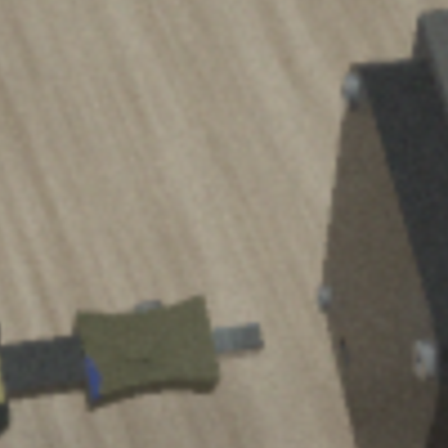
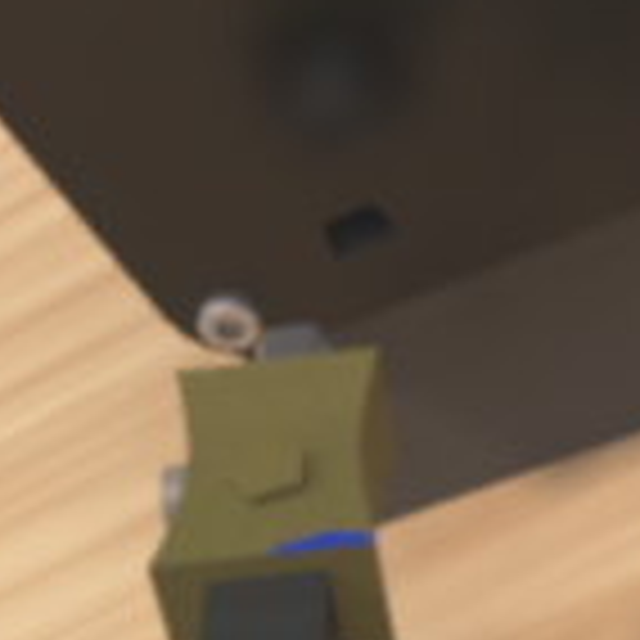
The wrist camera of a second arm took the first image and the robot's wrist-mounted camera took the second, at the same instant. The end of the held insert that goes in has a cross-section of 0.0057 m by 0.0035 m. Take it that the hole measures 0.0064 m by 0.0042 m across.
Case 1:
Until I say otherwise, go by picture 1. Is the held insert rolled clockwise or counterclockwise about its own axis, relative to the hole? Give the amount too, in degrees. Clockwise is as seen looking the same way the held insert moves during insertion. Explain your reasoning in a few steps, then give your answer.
Across its tip, its midline runs from (256, 321) to (263, 352)
Matched to the hole, that would run from (255, 324) to (264, 349)
So it's rolled about 21° clockwise
=> Clockwise, 21°

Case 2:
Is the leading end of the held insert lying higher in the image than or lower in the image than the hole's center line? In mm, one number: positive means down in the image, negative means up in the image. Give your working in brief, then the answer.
Tip at (260, 336), hole at (344, 353)
Gap along the axis ≈ 14.4 mm
Pushed straight in, it lands at (341, 328)
Its miss has a component of 24.5 px up in the image
Scale that way ≈ 5.77 px/mm
Offset = 24.5 / 5.77 = 4.2 mm
=> -4.2

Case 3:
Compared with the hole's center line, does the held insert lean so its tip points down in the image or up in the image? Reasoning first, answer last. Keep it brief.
Tip at (260, 336)
30 mm back along its center line: (88, 361)
If it were straight, that would be at (86, 354)
The difference has a component of 7.5 px down in the image
At about 5.94 px/mm, that's 7.5 / 5.94 = 1.3 mm
Its tail end leans asin(1.3 / 30) = 2° that way, so its tip points up in the image
=> Up

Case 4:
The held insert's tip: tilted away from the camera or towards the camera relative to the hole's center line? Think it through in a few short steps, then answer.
If it were straight, the held insert would be seen about 82° from end-on
It's seen about 76° from end-on
Its tail end leans 82 - 76 = 6° towards the camera, so its tip points away from the camera
=> Away

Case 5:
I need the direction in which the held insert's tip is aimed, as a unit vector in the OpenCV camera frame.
[0.96, -0.16, 0.24]

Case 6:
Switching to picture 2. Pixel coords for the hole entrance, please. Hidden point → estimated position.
(359, 231)

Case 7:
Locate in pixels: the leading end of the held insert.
(292, 343)

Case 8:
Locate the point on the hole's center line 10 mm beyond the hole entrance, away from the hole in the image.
(351, 307)

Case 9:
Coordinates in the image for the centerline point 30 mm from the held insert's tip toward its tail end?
(276, 601)

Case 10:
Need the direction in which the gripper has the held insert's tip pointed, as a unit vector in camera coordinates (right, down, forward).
[-0.04, -0.62, 0.79]

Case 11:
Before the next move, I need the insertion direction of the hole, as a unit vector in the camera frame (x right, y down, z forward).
[0.02, -0.69, 0.72]

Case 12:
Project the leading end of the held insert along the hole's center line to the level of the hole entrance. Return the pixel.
(308, 232)
